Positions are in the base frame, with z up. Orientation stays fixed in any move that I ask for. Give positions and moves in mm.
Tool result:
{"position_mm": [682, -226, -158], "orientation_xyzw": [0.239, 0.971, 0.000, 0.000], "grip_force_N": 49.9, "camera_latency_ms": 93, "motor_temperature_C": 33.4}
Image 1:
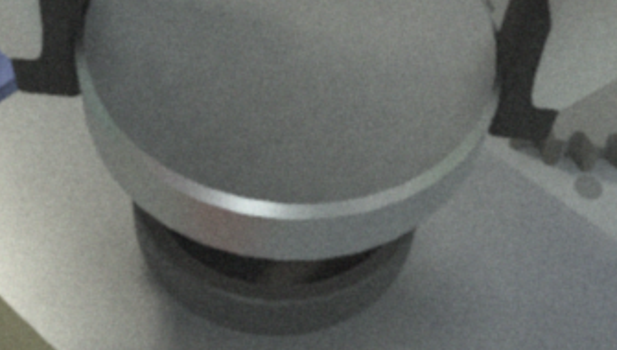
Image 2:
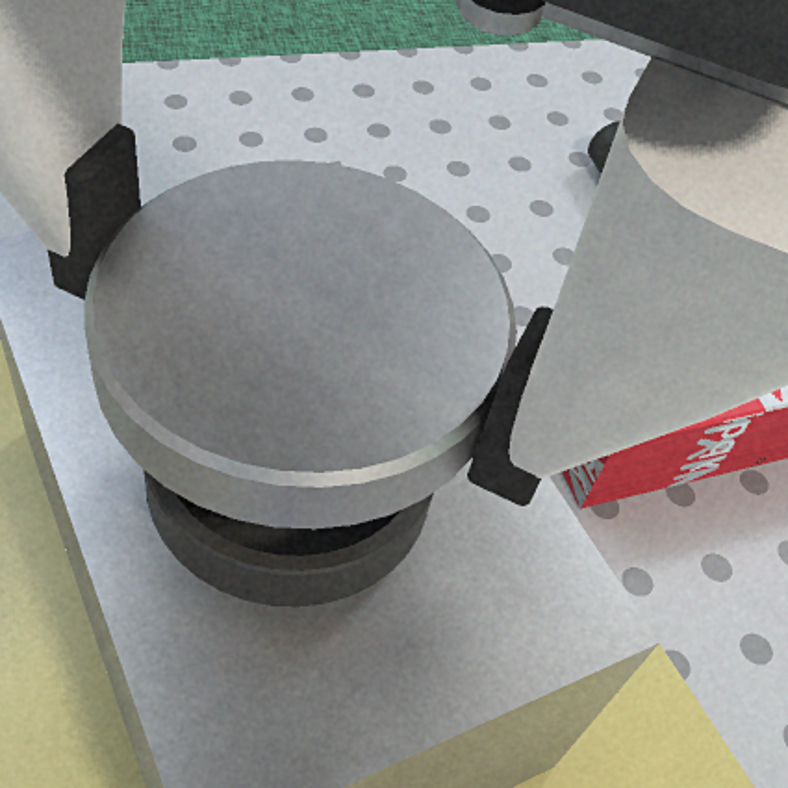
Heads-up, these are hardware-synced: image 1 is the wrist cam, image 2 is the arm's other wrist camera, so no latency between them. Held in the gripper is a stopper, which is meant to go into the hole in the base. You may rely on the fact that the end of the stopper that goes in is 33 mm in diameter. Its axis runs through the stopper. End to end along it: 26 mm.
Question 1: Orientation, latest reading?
[0.239, 0.971, 0.000, 0.000]

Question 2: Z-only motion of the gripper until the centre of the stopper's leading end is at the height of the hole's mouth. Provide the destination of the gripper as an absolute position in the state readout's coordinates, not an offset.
[682, -226, -158]
